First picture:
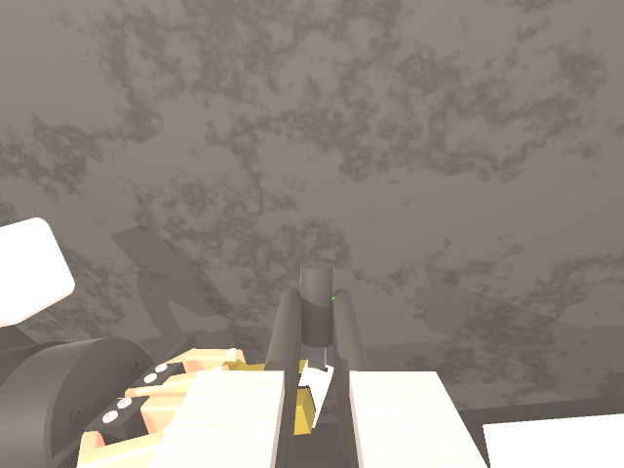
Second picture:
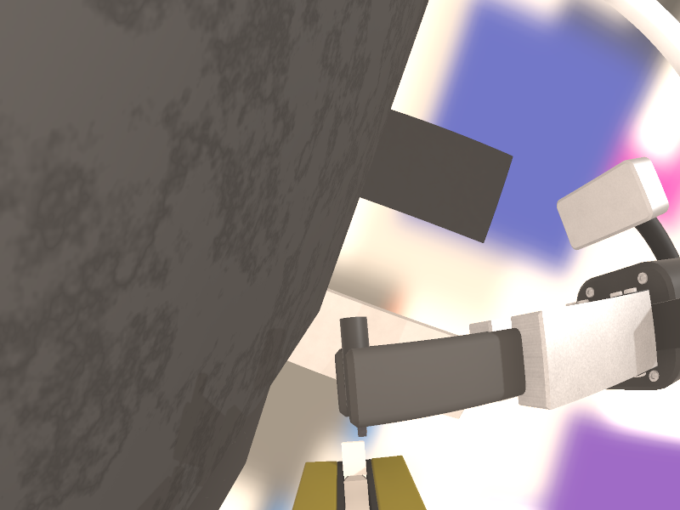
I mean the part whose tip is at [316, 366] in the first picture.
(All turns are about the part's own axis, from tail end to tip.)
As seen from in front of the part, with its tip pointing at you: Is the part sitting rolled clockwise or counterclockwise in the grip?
Counterclockwise
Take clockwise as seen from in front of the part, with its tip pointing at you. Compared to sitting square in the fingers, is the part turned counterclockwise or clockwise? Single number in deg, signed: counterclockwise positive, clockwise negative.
15
